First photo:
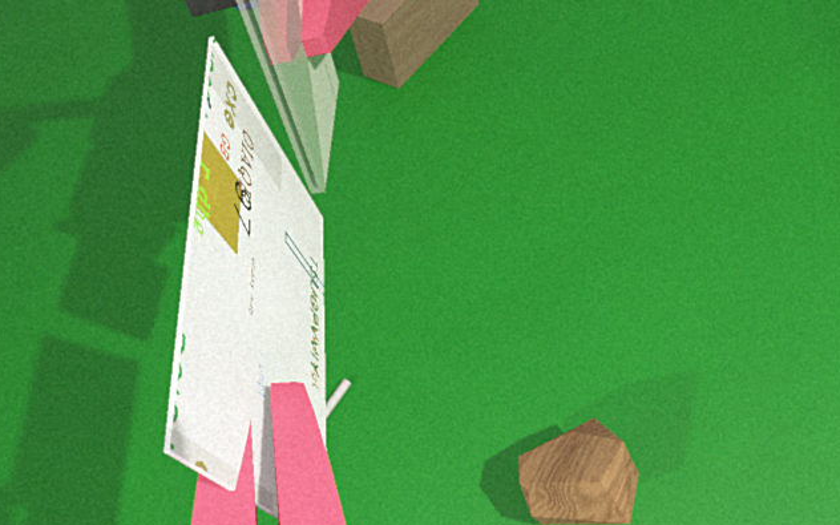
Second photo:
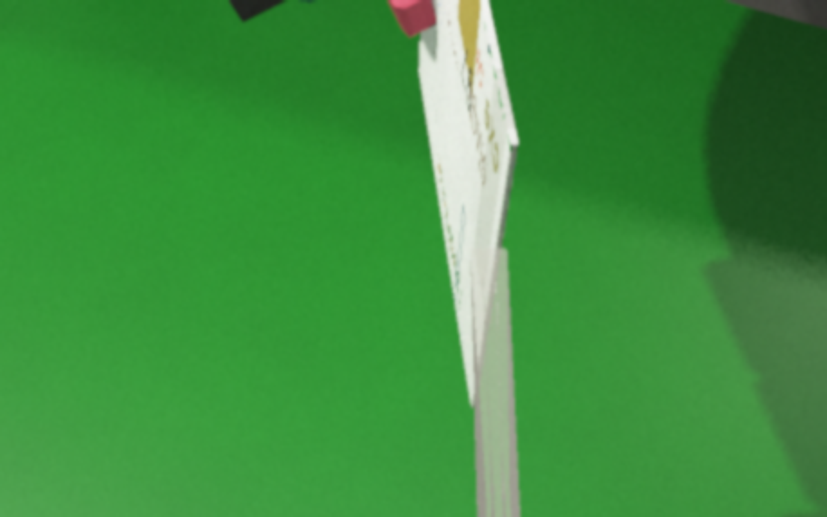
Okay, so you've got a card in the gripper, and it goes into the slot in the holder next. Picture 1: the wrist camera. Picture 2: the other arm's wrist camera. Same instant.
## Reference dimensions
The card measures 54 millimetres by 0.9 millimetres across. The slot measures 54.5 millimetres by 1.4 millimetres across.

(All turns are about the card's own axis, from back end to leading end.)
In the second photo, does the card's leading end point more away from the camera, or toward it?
Toward

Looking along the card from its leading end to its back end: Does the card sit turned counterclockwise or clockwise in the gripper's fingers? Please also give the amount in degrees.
26° clockwise
